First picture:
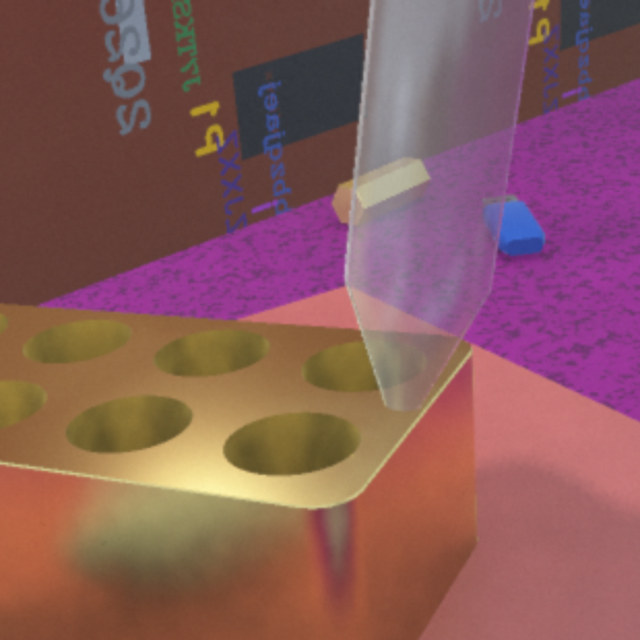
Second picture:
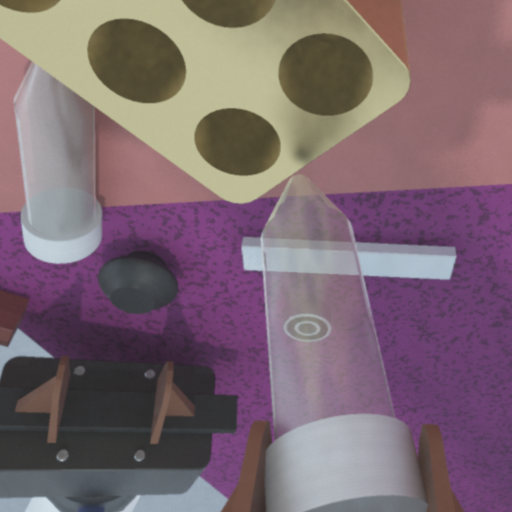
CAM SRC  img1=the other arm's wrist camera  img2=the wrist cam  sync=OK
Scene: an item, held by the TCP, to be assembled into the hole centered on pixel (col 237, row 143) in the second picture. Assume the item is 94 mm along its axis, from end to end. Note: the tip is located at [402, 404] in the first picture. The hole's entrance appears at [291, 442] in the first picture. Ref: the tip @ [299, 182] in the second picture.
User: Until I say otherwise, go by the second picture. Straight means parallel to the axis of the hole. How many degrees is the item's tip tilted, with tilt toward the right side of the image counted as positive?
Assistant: -10°
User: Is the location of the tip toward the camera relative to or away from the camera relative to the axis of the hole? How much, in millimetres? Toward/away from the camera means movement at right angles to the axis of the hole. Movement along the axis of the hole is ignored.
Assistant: 5.1 mm away
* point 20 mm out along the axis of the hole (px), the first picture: [280, 342]
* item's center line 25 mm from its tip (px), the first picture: [418, 267]
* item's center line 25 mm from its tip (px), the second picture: [308, 244]
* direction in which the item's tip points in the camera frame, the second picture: [-0.16, -0.68, 0.72]
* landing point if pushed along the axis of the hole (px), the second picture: [300, 168]
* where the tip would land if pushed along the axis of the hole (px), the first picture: [403, 435]
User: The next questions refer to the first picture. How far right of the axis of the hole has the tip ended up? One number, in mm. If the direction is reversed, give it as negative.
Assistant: 20.4
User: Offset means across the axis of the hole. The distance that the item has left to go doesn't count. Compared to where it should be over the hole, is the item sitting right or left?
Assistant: right
